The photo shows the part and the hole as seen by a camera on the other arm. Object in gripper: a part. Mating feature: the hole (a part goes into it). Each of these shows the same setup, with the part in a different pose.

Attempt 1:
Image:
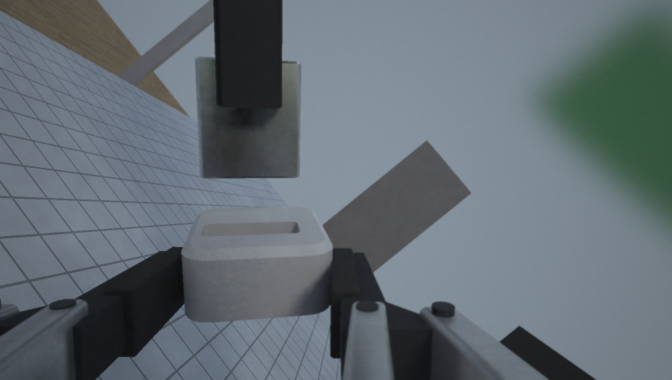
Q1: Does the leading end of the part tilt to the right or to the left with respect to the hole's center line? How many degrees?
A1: 0°

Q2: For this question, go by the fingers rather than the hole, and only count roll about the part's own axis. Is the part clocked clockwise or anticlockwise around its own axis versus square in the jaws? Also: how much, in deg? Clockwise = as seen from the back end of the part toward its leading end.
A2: 0°

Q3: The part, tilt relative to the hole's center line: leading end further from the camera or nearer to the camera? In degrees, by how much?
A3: 0°

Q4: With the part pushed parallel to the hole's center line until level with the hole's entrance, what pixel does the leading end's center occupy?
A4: (251, 228)

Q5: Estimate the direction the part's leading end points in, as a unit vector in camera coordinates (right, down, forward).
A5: [-0.04, 0.97, 0.24]

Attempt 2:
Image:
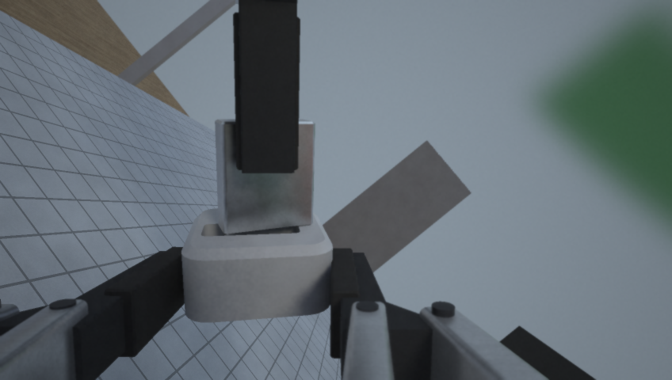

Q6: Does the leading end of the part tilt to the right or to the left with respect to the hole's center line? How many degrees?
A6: 0°

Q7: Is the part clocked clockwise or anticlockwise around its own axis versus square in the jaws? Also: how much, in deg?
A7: 14° anticlockwise

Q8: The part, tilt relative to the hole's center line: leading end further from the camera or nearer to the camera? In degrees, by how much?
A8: 0°

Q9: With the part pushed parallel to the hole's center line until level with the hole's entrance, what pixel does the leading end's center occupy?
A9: (266, 225)

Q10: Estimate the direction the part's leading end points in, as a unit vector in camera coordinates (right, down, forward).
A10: [-0.04, 0.97, 0.24]

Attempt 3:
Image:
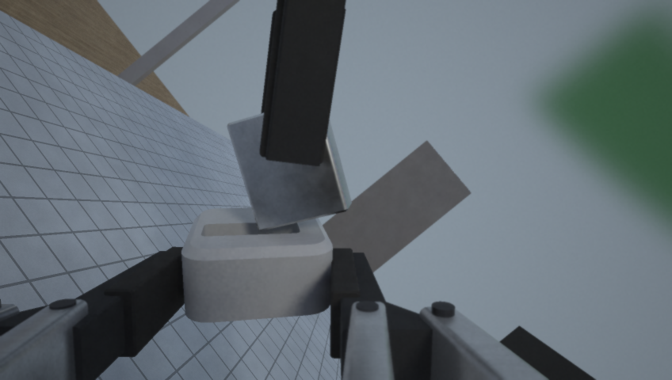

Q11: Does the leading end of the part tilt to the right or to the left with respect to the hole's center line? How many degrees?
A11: 16° right

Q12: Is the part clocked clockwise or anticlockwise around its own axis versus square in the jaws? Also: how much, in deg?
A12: 19° clockwise

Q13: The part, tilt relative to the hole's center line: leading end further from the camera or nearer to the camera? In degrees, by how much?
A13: 8° nearer

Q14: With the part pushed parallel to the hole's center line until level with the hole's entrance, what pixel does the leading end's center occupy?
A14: (305, 232)

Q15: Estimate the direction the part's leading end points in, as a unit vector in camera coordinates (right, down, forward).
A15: [0.26, 0.96, 0.13]

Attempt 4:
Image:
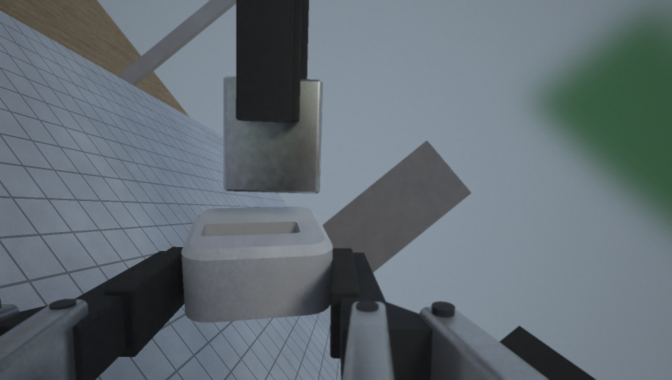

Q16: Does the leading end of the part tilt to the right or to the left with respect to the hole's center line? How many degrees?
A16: 1° left

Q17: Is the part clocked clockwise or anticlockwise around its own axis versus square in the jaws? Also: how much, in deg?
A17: 3° anticlockwise

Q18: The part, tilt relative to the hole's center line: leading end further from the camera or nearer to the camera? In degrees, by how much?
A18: 6° nearer

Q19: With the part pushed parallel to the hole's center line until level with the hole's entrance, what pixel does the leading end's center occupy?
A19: (273, 227)

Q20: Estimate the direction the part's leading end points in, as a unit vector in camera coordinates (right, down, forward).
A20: [-0.03, 0.99, 0.13]

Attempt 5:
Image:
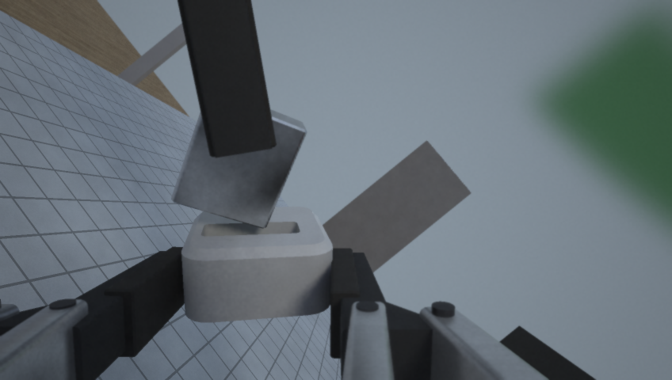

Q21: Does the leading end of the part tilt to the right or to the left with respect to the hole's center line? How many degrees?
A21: 20° left

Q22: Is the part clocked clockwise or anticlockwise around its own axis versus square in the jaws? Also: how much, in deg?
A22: 4° anticlockwise

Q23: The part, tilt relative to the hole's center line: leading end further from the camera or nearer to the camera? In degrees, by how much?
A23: 10° further

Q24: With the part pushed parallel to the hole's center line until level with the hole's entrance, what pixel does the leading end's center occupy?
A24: (221, 229)

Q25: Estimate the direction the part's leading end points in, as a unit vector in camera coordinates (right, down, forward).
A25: [-0.41, 0.86, 0.29]

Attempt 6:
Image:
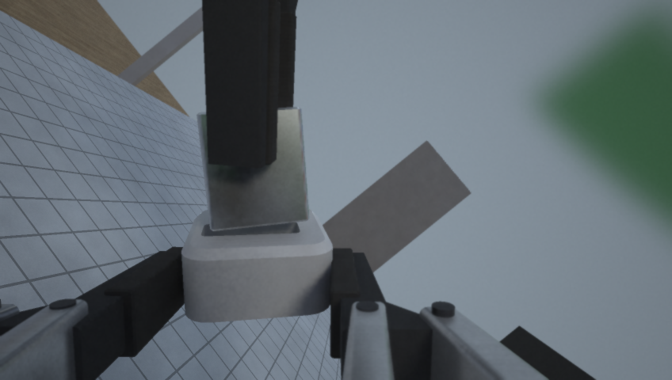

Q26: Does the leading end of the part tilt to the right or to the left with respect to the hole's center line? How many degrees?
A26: 5° right

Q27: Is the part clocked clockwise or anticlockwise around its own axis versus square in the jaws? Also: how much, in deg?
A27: 17° anticlockwise

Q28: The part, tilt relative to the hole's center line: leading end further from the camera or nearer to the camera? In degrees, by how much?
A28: 5° nearer

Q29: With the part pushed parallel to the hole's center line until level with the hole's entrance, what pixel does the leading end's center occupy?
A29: (260, 233)

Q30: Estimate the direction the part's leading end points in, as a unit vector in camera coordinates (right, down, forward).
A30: [0.06, 0.98, 0.17]

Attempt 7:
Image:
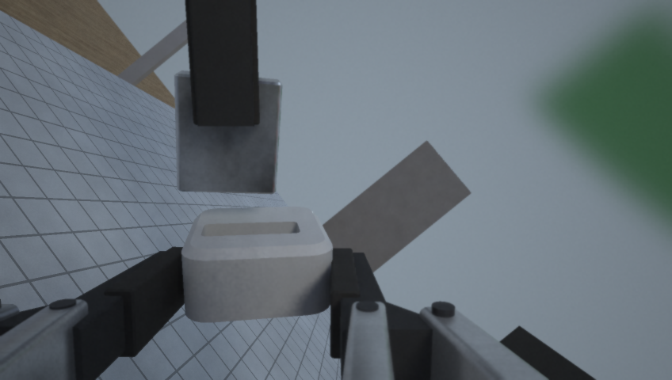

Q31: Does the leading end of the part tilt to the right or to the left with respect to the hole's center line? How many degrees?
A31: 3° left

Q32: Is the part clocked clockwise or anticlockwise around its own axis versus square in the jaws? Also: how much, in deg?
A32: 0°

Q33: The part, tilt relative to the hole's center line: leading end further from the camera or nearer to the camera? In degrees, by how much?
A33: 7° further

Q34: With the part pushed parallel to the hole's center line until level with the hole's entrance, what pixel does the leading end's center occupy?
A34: (229, 226)

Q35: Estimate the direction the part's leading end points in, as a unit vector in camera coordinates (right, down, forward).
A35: [-0.11, 0.94, 0.33]

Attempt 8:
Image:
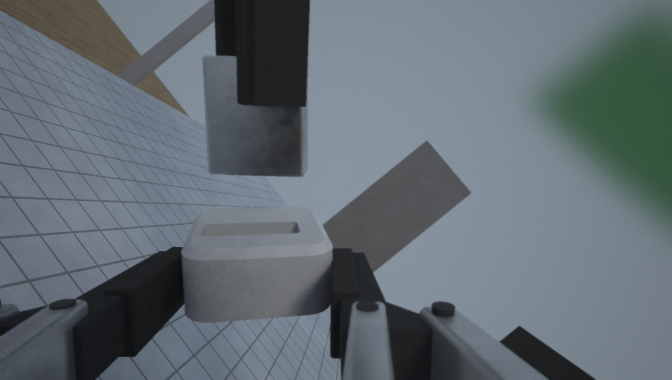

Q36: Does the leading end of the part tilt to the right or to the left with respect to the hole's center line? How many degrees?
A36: 1° right

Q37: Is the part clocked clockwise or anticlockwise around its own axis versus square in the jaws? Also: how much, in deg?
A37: 29° clockwise

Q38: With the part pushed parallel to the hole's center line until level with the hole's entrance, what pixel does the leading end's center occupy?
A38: (259, 228)

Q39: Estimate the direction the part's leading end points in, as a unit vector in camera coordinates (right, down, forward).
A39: [-0.02, 0.97, 0.24]
